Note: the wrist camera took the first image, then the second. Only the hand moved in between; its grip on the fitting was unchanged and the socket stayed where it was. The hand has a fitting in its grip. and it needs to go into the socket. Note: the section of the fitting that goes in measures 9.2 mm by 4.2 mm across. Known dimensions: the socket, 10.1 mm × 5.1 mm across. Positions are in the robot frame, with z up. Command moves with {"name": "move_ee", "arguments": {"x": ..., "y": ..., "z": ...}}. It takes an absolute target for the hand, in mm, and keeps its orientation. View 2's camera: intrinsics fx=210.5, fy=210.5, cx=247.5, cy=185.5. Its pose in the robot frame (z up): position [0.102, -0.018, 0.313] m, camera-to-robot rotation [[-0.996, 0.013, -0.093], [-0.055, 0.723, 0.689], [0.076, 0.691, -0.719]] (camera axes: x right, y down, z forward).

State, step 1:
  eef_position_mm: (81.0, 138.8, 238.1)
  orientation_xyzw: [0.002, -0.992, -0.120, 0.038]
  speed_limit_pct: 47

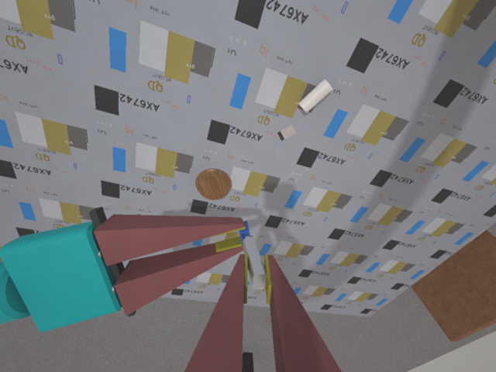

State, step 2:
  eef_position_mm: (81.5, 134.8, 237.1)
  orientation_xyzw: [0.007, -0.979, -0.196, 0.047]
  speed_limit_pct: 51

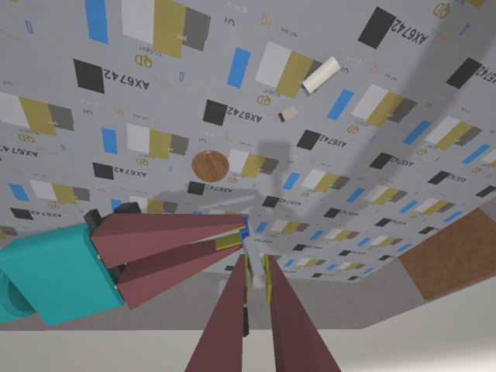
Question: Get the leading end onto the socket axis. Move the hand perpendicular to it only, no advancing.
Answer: {"name": "move_ee", "arguments": {"x": 82.6, "y": 136.6, "z": 237.8}}
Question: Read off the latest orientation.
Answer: [0.007, -0.979, -0.196, 0.047]
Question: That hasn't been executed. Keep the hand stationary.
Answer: {"name": "move_ee", "arguments": {"x": 81.5, "y": 134.8, "z": 237.1}}
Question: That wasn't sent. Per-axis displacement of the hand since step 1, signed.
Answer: (0.5, -4.0, -1.0)
